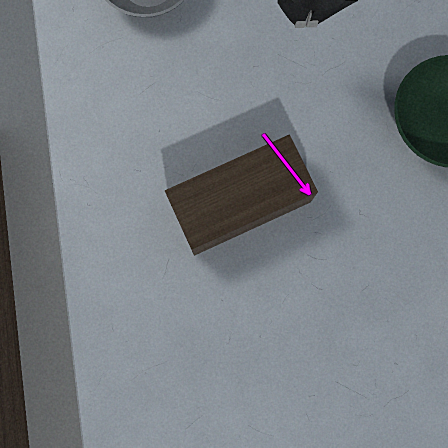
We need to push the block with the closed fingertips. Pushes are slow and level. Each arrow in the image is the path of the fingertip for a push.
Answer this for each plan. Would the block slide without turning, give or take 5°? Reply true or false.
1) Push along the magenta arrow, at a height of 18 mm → false
